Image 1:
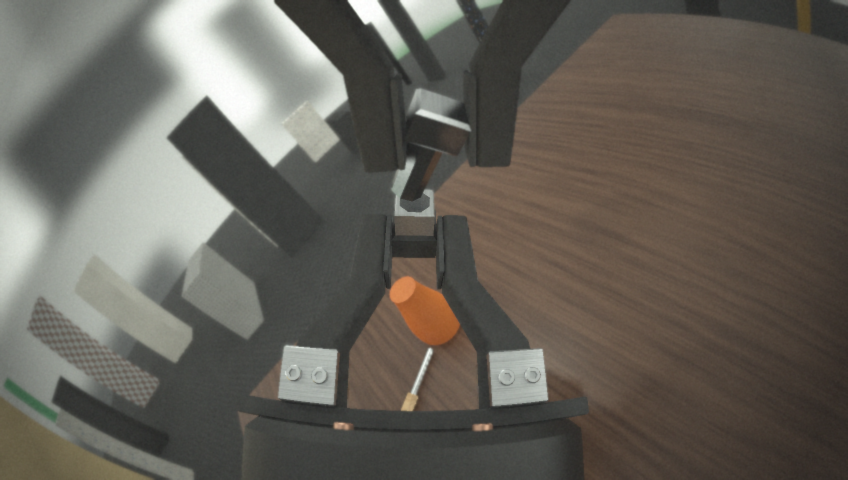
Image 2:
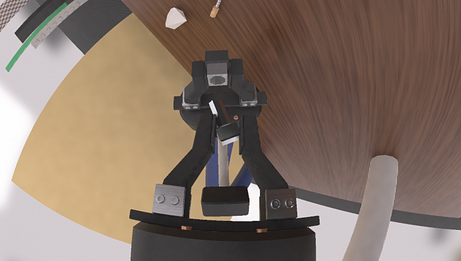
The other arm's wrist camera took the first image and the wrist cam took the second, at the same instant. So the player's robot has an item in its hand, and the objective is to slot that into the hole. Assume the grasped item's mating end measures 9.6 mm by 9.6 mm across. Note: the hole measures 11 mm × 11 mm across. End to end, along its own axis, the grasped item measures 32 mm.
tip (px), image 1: (406, 190)
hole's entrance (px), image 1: (414, 201)
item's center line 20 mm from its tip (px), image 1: (428, 140)
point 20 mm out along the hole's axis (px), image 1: (415, 156)
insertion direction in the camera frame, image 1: [-0.03, 0.64, 0.77]
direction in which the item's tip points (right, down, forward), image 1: [-0.34, 0.59, 0.73]
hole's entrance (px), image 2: (217, 80)
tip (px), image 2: (215, 102)
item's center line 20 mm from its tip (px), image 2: (224, 125)
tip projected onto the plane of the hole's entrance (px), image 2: (214, 87)
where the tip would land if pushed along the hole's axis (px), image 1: (406, 218)
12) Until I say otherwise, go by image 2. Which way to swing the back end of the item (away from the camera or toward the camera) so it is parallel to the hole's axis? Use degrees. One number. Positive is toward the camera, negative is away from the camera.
0
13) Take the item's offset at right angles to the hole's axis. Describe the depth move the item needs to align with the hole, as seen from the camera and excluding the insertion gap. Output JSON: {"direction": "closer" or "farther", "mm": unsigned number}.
{"direction": "closer", "mm": 8.9}
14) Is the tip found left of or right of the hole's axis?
left
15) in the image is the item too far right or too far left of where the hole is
too far left
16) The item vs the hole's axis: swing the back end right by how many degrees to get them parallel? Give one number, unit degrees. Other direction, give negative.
-18
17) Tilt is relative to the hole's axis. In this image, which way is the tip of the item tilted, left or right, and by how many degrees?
Left, 18 degrees
